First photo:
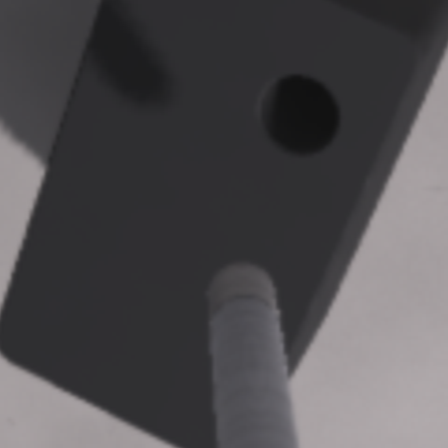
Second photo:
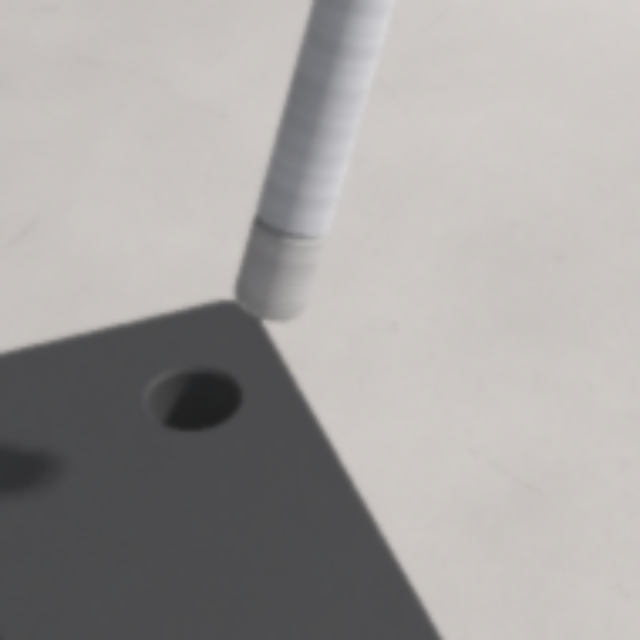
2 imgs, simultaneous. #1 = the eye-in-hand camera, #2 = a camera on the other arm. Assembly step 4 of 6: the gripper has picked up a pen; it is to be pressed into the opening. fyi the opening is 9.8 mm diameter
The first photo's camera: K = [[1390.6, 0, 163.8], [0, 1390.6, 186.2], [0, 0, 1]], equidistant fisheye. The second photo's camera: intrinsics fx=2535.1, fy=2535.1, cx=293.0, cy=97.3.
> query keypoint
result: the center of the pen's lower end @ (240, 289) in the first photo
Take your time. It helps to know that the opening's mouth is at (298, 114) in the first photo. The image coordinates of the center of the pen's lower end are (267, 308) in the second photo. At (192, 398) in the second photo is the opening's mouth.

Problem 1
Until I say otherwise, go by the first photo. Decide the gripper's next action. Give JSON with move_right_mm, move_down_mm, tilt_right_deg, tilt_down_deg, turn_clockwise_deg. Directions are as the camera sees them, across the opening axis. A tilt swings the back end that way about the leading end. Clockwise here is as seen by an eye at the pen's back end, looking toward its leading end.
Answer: {"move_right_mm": 0.6, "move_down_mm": -14.2, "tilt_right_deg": -20, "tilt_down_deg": 0, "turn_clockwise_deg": 0}
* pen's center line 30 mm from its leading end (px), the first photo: (256, 428)
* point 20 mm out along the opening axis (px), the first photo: (251, 168)
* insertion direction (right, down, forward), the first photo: [0.34, -0.34, 0.88]
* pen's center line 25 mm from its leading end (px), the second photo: (332, 76)
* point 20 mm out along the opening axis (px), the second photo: (184, 247)
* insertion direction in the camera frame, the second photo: [0.02, 0.83, 0.56]
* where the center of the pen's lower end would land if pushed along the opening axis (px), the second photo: (272, 469)
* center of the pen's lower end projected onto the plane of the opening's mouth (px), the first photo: (289, 221)

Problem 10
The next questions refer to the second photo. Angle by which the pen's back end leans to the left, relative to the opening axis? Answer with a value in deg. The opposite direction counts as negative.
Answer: -16.0

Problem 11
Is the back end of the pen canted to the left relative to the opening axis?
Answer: no
